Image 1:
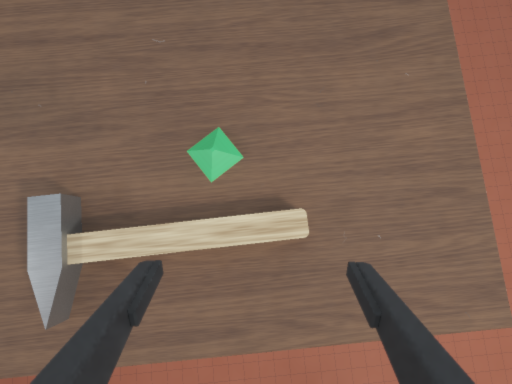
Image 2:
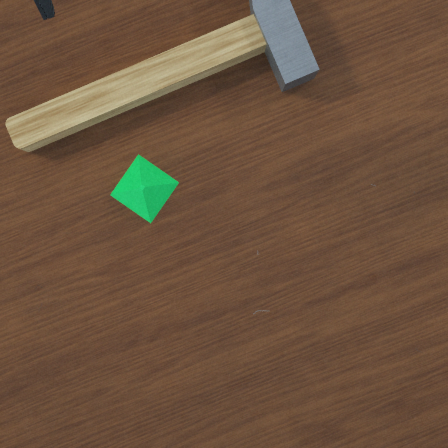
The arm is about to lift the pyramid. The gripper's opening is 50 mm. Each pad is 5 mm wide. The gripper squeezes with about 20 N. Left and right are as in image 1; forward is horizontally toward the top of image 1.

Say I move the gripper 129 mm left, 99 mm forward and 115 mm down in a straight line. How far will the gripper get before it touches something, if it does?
All the way
